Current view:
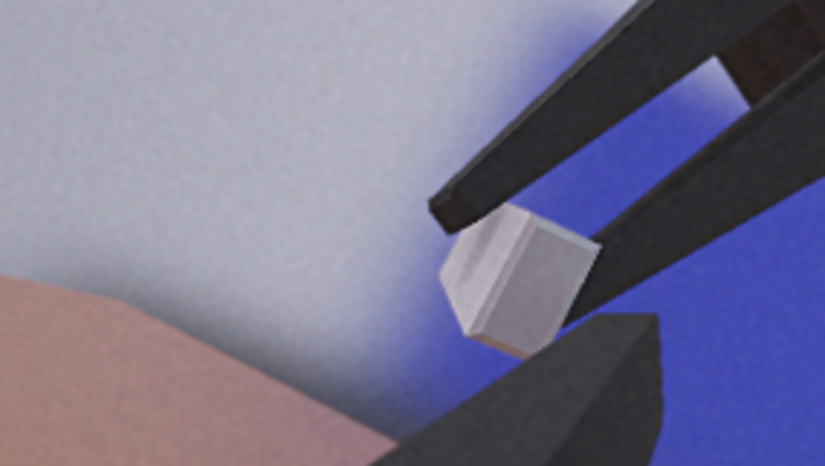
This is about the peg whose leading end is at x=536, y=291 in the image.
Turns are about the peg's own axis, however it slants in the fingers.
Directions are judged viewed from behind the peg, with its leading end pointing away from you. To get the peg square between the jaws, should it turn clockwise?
No

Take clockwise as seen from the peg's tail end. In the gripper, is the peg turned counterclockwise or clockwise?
Clockwise
